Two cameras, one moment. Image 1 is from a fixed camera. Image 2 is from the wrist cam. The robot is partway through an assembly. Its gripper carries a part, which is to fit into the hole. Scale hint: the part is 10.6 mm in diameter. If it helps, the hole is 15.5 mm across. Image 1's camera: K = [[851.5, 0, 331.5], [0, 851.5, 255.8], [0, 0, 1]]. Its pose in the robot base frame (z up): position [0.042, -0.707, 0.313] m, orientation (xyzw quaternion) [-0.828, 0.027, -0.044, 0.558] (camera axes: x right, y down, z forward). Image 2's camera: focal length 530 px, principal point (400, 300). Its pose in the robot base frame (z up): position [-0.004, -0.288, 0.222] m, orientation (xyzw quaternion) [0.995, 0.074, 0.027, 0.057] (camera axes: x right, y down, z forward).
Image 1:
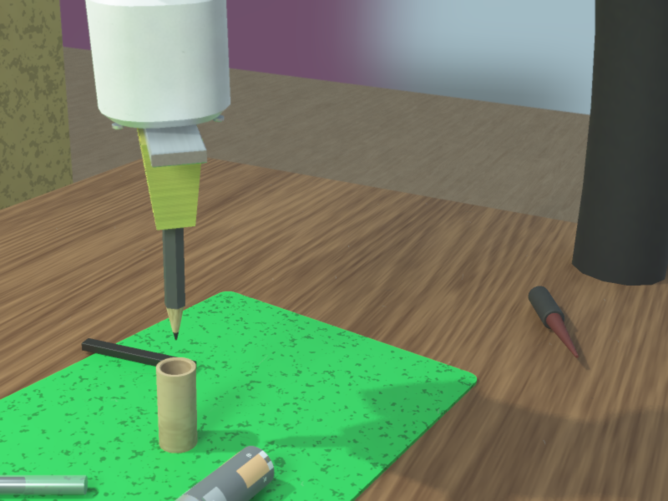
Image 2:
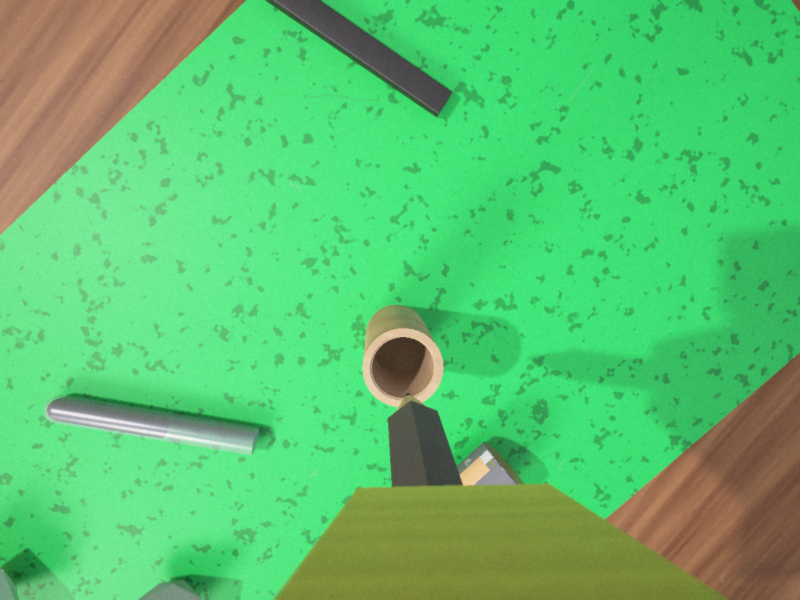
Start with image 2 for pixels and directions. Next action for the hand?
Move the part 0.19 cm up in the image. Then guide it straight in.
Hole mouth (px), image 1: (176, 366)
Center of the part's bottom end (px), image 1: (176, 339)
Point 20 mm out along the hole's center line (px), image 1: (175, 331)
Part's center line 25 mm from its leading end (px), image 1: (174, 294)
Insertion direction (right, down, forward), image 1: [-0.04, 0.93, 0.37]
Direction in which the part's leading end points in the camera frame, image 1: [-0.04, 0.92, 0.38]
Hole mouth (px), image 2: (403, 368)
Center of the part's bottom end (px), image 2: (408, 395)
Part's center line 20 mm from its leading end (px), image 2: (414, 429)
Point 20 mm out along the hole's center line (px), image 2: (407, 391)
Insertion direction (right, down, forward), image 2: [-0.04, -0.12, 0.99]
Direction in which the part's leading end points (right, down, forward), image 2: [-0.04, -0.13, 0.99]
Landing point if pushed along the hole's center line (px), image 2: (404, 375)
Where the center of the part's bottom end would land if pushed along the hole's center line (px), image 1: (176, 368)
